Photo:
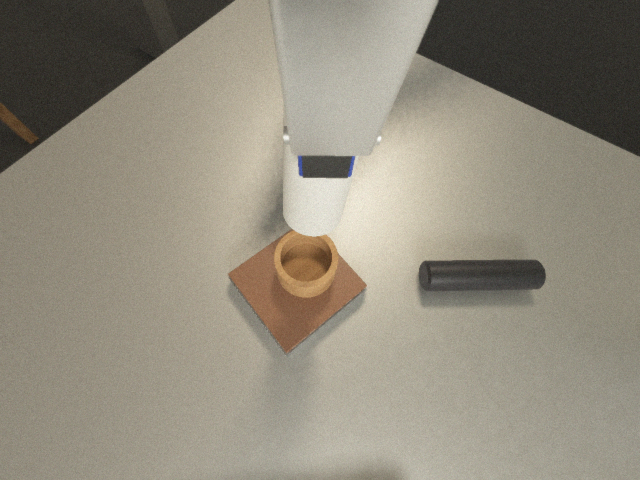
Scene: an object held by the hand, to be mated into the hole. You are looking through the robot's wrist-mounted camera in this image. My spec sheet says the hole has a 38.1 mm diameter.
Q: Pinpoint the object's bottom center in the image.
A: (312, 210)
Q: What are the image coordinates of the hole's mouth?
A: (306, 256)
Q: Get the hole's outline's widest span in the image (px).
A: 52
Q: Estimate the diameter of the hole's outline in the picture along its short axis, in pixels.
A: 48
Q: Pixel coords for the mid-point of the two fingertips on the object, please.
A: (324, 125)
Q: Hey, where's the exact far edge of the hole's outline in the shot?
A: (307, 233)
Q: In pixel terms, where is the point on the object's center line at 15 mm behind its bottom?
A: (314, 194)
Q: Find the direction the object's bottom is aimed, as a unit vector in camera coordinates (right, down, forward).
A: [-0.09, 0.49, 0.87]
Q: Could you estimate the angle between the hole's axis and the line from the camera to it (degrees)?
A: 21
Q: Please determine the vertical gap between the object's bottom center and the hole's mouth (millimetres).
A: 60.9
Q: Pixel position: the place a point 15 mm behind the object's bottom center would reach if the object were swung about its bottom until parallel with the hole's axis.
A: (313, 196)
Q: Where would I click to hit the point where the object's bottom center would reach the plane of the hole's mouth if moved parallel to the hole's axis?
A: (310, 250)
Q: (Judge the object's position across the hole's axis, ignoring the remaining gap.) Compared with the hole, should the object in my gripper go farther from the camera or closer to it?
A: It should go closer to the camera.
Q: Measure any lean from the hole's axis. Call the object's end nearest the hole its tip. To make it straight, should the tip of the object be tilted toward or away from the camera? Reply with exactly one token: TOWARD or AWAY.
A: AWAY
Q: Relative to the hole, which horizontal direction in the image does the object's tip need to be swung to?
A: Right
